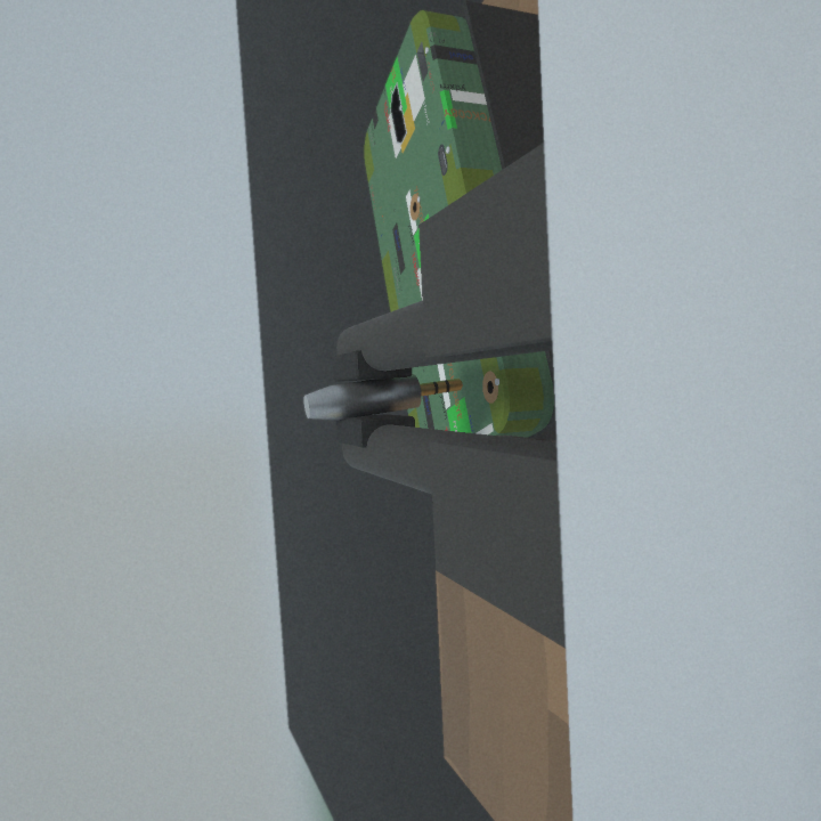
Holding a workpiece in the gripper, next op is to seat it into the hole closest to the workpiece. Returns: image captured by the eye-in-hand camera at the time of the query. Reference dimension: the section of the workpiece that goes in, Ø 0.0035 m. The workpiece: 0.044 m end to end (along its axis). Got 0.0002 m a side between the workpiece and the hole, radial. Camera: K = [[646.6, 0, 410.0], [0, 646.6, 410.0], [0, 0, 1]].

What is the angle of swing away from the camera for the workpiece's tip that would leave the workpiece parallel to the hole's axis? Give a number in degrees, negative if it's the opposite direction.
1
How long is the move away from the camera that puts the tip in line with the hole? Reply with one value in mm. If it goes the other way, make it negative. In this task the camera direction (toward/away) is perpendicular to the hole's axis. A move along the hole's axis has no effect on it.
2
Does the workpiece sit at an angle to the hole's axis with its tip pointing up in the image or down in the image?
Up
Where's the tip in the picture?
(460, 384)
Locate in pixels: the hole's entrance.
(490, 387)
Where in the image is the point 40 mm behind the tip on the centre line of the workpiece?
(322, 404)
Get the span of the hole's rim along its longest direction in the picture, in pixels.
13 px
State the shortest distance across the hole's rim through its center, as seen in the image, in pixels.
6 px
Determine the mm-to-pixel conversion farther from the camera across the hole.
1.7
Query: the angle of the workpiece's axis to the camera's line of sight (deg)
65°
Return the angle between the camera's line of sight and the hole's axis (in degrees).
61°
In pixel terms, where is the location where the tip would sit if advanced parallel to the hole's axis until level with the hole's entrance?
(493, 382)
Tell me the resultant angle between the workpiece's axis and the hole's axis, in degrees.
5°
